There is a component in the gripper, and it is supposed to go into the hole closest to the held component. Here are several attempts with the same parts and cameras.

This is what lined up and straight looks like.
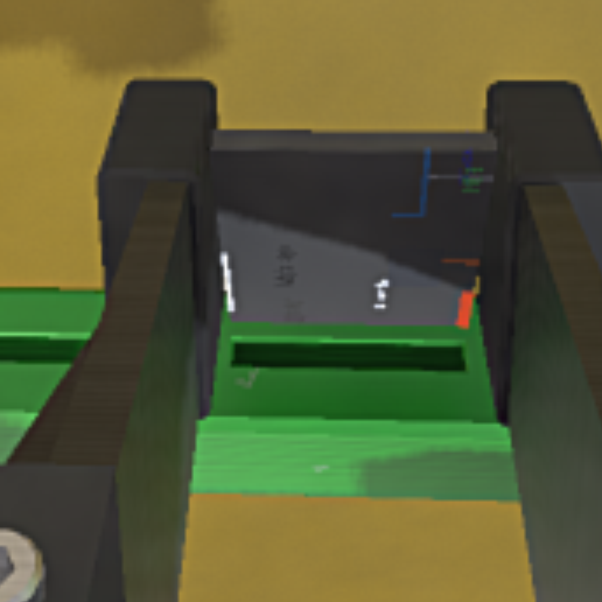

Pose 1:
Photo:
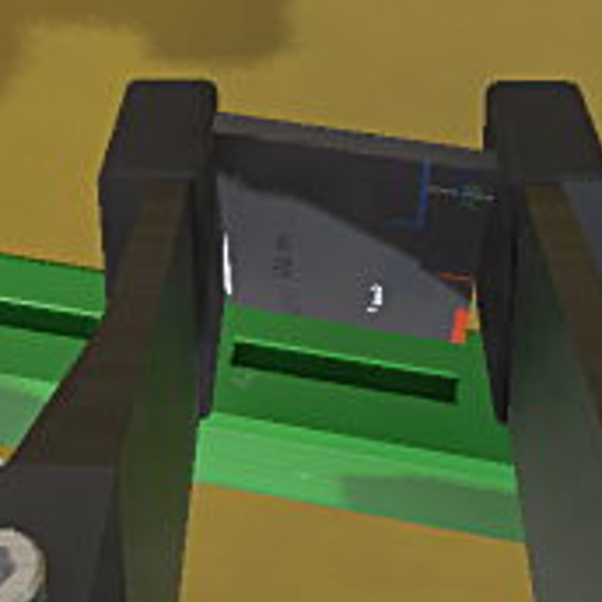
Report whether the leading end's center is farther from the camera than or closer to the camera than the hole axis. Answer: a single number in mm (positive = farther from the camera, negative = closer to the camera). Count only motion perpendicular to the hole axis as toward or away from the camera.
-0.1
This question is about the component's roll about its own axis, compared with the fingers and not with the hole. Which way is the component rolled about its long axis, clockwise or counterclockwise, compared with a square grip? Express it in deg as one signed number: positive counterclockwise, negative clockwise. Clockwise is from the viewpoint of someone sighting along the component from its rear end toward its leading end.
-9
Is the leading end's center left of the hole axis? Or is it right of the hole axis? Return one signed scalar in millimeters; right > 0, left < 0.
0.0

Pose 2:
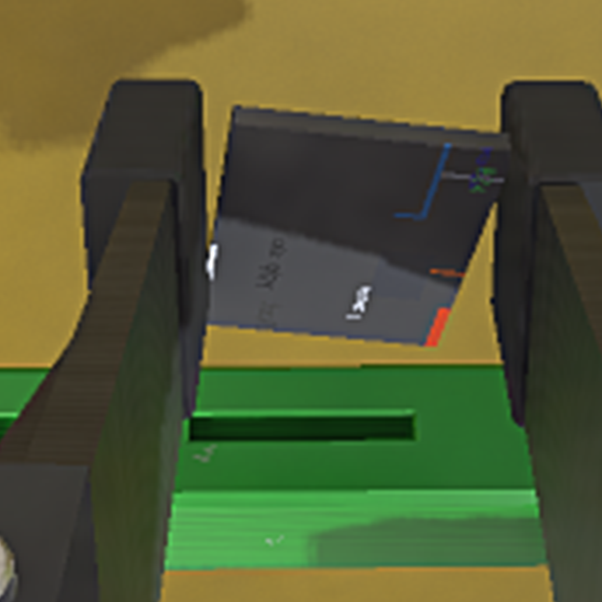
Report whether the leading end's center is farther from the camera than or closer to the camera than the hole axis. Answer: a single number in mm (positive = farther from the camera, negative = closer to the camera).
2.1
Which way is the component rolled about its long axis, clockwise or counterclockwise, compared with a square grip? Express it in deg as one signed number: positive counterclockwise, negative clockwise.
0
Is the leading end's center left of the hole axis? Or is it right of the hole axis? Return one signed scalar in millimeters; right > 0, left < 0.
0.5

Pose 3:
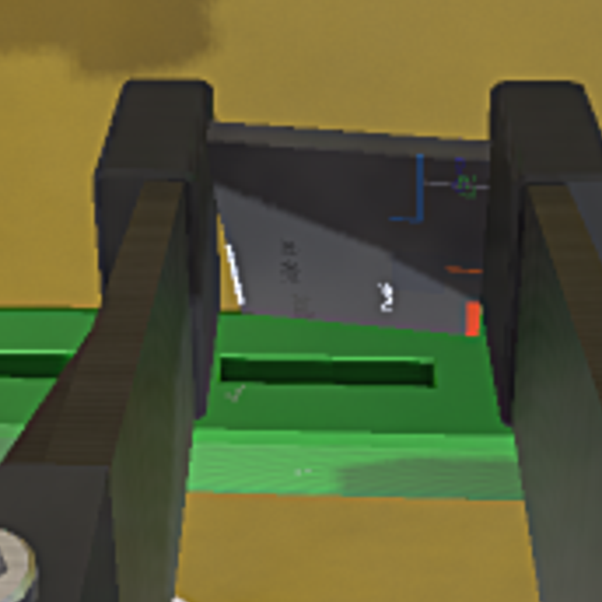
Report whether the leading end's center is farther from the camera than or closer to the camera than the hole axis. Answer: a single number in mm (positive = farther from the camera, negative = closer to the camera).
-3.0
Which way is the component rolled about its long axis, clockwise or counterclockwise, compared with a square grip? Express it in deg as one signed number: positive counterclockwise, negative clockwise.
-6
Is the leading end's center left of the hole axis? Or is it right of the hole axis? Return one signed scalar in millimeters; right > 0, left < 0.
3.4

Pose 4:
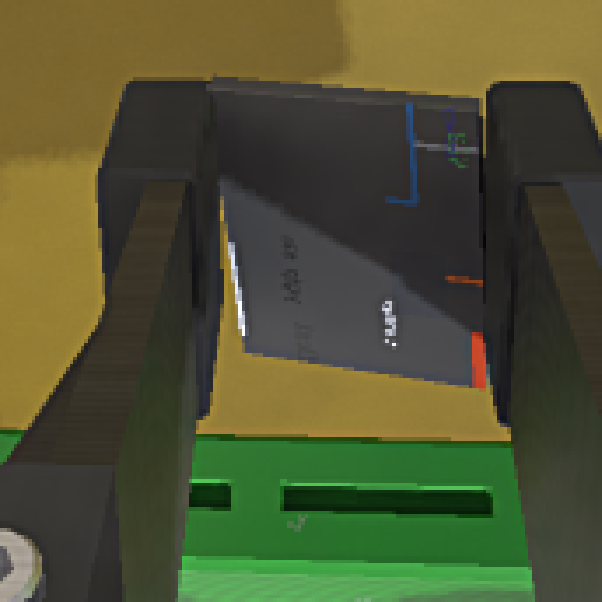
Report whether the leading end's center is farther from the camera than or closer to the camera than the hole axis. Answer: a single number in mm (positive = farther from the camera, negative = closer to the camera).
-0.5
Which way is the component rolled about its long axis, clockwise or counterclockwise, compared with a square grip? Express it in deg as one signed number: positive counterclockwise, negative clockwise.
-14
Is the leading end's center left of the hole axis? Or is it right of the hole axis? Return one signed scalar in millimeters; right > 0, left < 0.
-3.3

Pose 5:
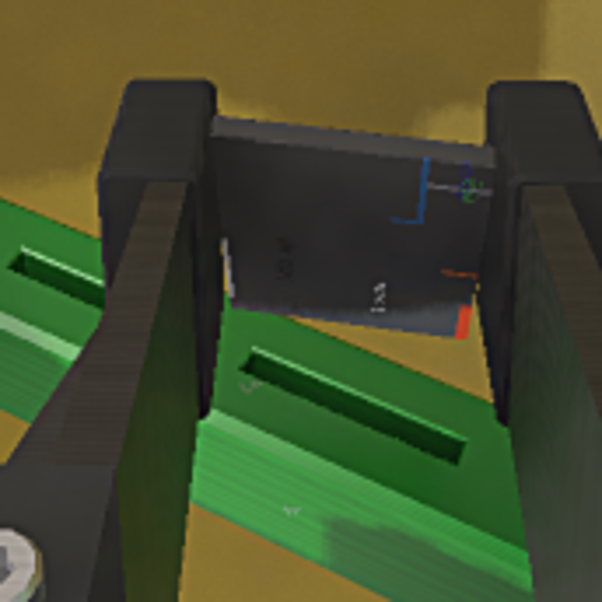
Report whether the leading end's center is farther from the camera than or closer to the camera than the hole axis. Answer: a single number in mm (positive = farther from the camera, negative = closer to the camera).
2.1
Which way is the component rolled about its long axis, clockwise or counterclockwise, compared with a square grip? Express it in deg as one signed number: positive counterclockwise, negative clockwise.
-7
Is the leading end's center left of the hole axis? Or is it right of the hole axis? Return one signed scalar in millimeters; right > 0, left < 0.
-0.8
